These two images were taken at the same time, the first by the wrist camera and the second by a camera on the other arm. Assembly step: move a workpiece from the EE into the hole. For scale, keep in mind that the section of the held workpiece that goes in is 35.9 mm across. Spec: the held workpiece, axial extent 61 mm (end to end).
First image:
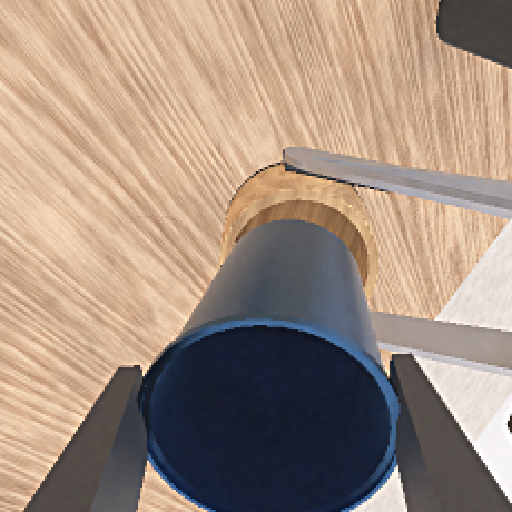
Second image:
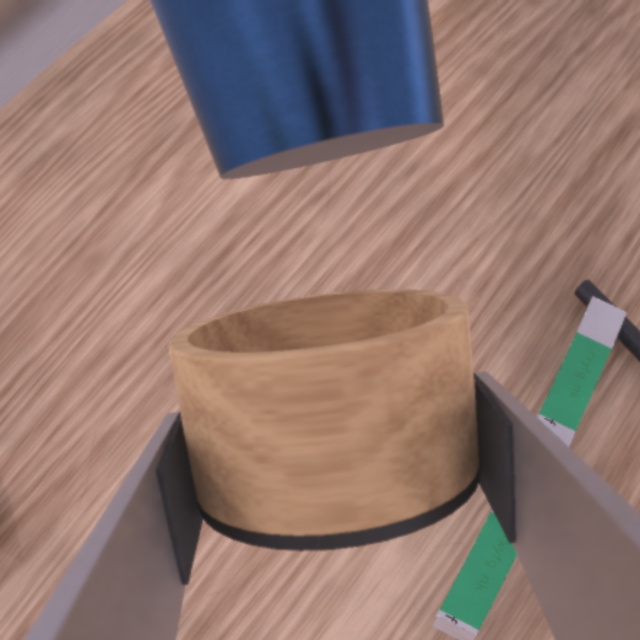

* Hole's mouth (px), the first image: (299, 268)
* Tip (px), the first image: (291, 283)
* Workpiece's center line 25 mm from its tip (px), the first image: (284, 335)
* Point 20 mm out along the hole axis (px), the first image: (301, 297)
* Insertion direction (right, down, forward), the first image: [-0.05, -0.57, 0.82]
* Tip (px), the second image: (332, 151)
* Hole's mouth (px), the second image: (317, 318)
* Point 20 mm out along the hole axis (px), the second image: (299, 190)
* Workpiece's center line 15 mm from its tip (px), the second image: (309, 60)
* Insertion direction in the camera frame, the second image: [0.14, 0.94, 0.32]
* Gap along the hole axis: 25 mm
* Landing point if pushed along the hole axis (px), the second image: (352, 308)
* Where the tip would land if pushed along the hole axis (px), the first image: (289, 246)
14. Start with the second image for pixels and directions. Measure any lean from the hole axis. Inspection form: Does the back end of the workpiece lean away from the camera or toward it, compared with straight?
The back end leans 4° away from the camera.
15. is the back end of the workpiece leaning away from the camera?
yes
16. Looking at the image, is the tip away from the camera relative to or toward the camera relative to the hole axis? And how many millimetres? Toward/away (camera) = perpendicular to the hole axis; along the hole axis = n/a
Away, 4 mm
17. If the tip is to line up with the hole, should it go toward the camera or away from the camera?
Toward
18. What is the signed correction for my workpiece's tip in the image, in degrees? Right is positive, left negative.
-6°
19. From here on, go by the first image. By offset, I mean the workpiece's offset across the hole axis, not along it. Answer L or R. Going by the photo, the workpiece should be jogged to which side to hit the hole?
R
